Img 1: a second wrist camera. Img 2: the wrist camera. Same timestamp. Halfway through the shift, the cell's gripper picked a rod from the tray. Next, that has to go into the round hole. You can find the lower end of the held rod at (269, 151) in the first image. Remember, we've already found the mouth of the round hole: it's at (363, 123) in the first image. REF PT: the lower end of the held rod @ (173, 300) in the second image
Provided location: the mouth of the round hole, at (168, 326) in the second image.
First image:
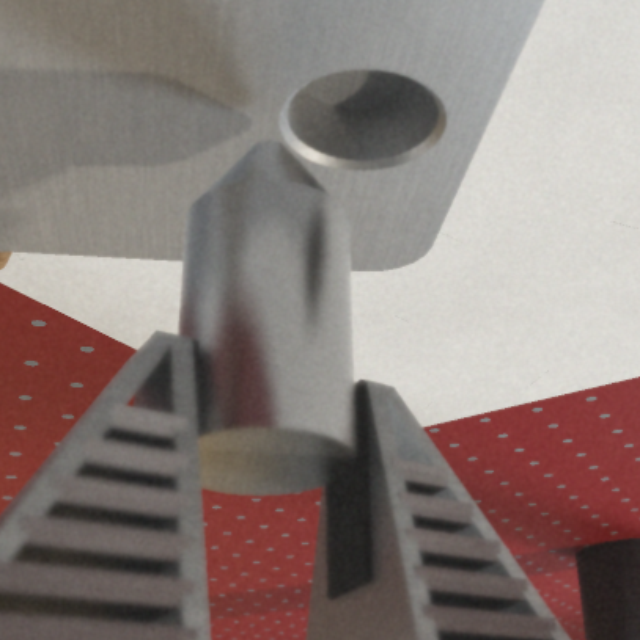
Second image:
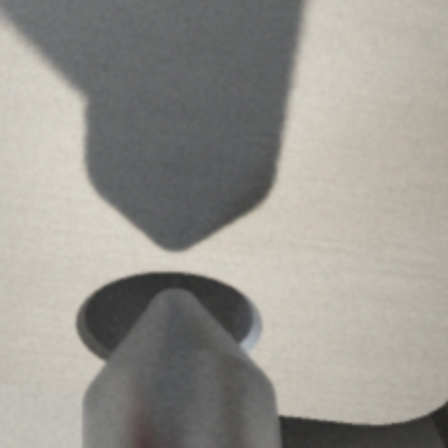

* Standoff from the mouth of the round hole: 4.5 mm
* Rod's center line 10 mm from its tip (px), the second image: (178, 387)
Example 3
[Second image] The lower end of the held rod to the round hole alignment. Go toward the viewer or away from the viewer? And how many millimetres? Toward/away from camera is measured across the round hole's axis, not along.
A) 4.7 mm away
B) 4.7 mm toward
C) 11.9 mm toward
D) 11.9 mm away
D
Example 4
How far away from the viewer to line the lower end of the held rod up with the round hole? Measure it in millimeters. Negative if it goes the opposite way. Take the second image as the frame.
+11.9
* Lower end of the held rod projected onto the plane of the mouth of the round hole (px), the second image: (174, 265)
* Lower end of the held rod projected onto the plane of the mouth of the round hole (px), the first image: (270, 122)
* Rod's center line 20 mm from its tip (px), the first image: (267, 286)
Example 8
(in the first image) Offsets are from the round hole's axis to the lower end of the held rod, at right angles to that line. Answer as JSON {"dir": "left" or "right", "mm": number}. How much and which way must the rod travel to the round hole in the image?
{"dir": "right", "mm": 11.9}
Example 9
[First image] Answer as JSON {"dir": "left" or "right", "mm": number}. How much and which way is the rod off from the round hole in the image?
{"dir": "left", "mm": 11.9}
